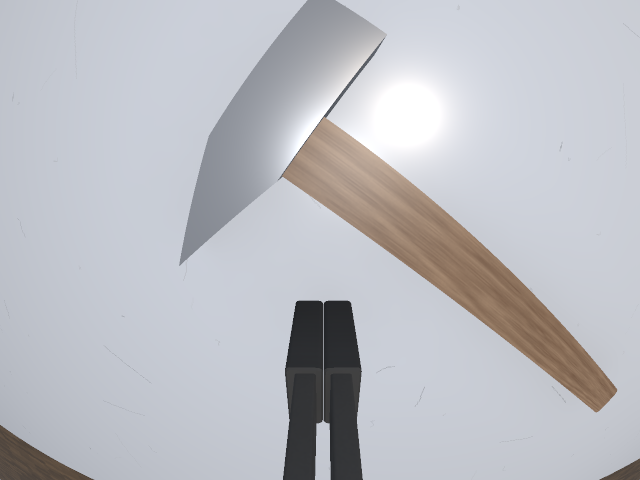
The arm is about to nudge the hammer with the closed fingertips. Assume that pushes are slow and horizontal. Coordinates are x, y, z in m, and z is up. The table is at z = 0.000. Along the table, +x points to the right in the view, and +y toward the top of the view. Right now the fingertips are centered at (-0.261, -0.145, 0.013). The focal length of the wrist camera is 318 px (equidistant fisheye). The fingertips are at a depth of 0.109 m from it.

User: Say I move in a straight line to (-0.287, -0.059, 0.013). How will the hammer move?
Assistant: It slides, and turns clockwise by about 35° (seen from above).
